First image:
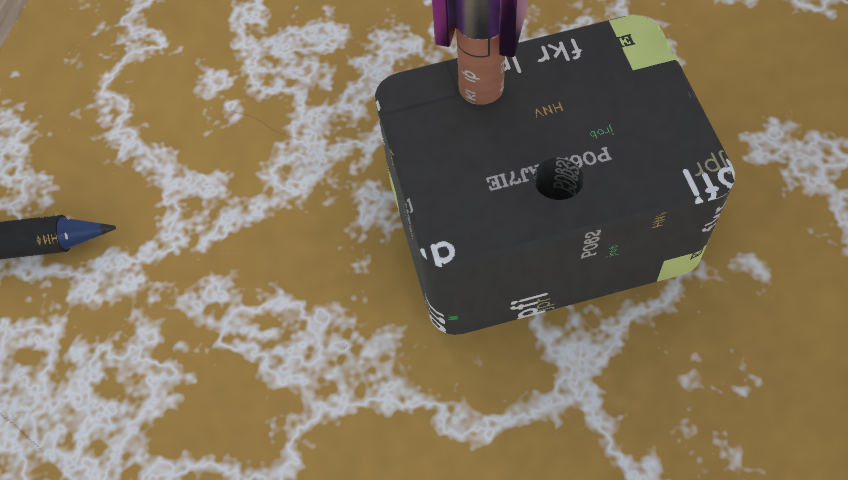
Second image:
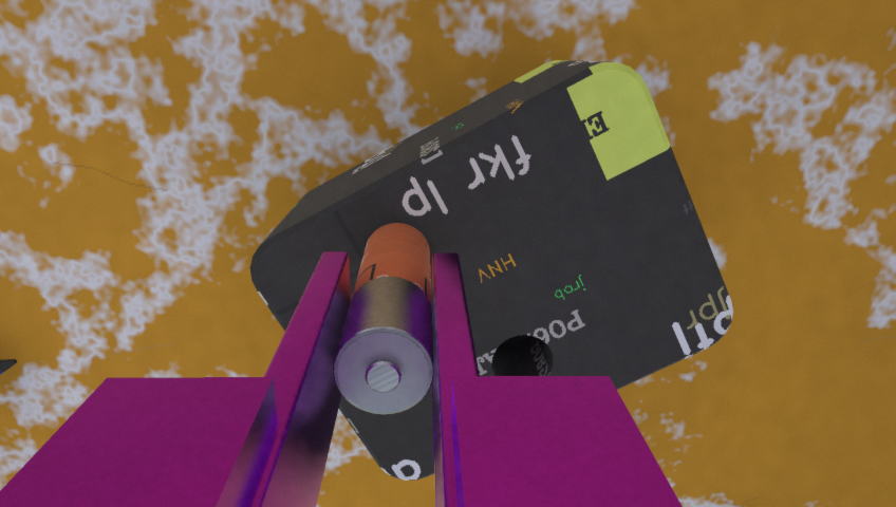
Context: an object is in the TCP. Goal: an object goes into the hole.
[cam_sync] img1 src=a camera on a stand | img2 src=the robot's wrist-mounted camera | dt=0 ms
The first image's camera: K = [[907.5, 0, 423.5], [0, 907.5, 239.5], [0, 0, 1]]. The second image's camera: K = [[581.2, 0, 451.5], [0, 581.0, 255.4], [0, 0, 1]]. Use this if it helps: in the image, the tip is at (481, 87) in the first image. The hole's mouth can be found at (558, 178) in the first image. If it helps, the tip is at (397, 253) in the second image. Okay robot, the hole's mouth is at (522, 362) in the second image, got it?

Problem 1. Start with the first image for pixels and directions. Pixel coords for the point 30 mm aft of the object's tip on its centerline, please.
(480, 23)
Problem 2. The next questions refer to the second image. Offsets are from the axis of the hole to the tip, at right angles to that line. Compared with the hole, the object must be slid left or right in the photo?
Right
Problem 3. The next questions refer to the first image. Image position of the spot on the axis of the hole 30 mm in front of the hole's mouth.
(565, 118)
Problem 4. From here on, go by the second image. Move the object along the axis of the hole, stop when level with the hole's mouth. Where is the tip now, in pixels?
(397, 251)
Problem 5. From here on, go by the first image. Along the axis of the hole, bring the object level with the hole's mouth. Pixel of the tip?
(481, 89)
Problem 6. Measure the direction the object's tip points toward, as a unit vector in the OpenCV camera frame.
[0.06, 0.46, 0.88]
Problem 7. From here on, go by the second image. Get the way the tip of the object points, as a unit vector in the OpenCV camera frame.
[-0.05, -0.34, 0.94]
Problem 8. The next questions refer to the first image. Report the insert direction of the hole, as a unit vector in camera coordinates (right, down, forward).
[0.07, 0.48, 0.87]
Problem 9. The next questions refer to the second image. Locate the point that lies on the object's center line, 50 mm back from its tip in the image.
(383, 373)
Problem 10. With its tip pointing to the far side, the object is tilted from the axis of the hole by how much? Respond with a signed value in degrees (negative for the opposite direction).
-1
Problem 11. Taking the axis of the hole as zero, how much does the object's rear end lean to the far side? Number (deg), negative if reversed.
1
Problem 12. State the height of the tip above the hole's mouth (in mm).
1 mm
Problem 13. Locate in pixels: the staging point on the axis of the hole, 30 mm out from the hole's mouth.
(546, 440)
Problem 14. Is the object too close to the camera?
Yes.
